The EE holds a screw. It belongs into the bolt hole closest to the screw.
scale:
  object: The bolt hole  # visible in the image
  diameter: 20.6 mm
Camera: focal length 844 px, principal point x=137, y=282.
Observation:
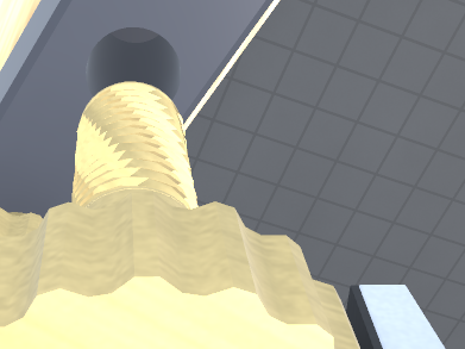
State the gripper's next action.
It's lined up and straight, so slide it straight in.
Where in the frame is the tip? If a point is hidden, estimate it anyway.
x=130, y=130
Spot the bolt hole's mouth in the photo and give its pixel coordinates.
x=133, y=74
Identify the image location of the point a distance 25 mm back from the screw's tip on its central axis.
x=133, y=189
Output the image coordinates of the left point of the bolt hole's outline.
x=85, y=73
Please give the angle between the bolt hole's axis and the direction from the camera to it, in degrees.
20 degrees
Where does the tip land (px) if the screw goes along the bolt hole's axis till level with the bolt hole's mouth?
x=132, y=73
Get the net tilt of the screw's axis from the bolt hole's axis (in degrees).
2 degrees
